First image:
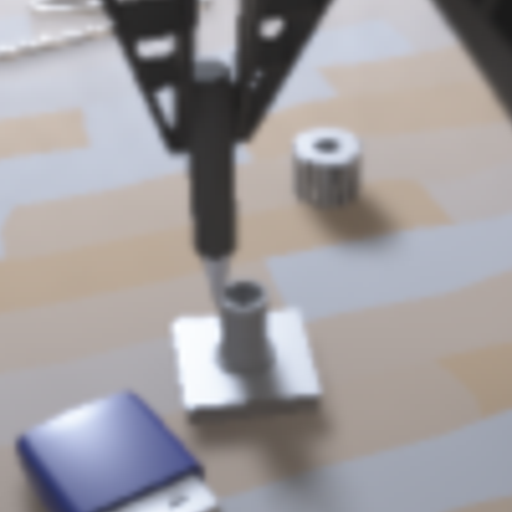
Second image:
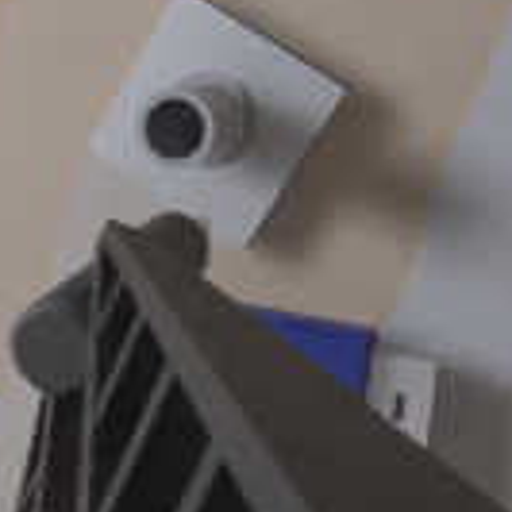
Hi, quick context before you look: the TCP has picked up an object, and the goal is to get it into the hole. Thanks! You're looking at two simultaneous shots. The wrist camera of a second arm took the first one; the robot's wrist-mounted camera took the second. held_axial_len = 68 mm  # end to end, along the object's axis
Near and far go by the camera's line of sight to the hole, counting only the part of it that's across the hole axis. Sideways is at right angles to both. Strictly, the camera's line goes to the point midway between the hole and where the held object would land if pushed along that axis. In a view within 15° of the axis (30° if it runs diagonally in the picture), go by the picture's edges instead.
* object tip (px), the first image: [219, 306]
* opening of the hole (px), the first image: [243, 293]
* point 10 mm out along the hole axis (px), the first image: [242, 262]
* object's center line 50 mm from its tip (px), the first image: [209, 138]
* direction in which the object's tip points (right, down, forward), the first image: [0.05, 0.81, 0.59]
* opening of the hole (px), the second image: [174, 129]
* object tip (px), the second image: [205, 221]
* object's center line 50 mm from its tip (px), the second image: [107, 305]
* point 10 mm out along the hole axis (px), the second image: [155, 134]
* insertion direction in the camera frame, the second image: [0.39, -0.10, 0.92]
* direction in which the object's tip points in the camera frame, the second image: [0.34, -0.15, 0.93]
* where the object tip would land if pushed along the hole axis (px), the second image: [218, 214]
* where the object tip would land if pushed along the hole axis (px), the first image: [219, 330]
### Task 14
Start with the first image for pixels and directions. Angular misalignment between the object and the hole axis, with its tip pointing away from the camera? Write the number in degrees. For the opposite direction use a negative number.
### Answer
+4
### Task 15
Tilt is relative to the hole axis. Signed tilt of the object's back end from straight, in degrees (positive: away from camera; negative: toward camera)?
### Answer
-4°
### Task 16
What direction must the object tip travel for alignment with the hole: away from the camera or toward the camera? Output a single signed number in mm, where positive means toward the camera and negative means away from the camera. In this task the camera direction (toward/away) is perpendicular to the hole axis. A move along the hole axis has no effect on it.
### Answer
-14.3
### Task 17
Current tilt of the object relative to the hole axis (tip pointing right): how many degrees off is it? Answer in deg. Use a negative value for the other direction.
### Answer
+1
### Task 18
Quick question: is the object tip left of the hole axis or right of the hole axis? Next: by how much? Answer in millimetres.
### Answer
left, 6.2 mm
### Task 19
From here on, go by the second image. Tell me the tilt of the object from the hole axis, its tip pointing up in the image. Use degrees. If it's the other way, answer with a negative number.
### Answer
+4
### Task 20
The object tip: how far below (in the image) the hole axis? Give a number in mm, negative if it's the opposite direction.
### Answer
+15.5
